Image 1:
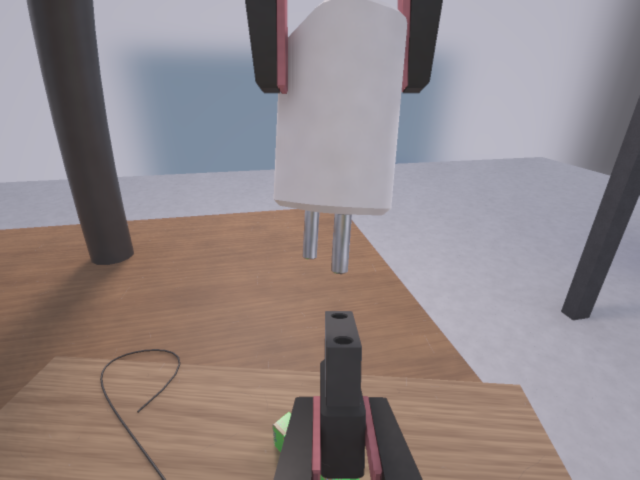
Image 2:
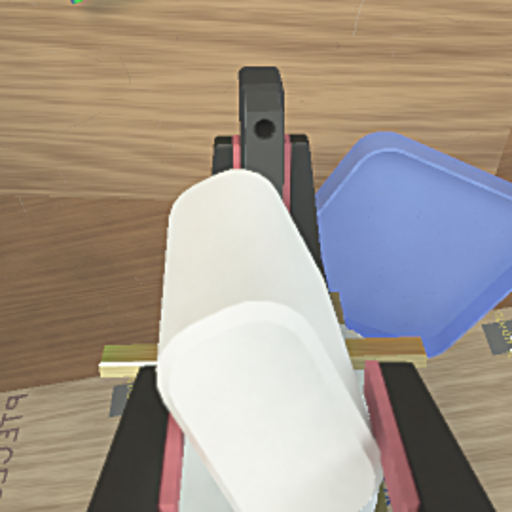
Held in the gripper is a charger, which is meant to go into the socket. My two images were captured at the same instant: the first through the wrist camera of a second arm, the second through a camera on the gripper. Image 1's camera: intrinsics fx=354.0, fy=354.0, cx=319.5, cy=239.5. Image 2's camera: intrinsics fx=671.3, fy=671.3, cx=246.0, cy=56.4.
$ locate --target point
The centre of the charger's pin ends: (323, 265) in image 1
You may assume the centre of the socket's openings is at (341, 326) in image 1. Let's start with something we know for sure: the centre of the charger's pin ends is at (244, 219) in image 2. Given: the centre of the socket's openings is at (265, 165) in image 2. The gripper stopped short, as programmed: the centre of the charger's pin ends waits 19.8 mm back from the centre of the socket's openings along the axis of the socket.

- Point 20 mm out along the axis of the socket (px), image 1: (342, 261)
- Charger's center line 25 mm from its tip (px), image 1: (328, 174)
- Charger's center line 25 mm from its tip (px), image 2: (253, 283)
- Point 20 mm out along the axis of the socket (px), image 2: (269, 201)
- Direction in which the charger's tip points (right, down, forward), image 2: [-0.07, -0.24, 0.97]
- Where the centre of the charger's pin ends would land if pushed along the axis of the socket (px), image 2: (243, 181)
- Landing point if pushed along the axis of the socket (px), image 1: (322, 332)

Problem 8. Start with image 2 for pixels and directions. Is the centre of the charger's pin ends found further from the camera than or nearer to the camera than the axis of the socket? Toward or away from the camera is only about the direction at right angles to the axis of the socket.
Further

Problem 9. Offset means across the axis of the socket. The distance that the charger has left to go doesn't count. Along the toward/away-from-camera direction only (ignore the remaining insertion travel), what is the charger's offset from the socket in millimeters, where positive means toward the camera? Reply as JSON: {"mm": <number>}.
{"mm": -4.1}

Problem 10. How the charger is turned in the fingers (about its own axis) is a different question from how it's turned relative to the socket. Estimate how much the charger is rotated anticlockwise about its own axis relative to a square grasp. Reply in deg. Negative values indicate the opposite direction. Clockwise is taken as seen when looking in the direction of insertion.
27

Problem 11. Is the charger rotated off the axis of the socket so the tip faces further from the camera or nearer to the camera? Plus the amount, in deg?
0°

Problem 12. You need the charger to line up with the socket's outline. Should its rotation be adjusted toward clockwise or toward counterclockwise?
It should be adjusted toward clockwise.

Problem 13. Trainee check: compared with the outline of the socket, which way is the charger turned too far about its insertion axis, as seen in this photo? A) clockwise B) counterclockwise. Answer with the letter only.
B
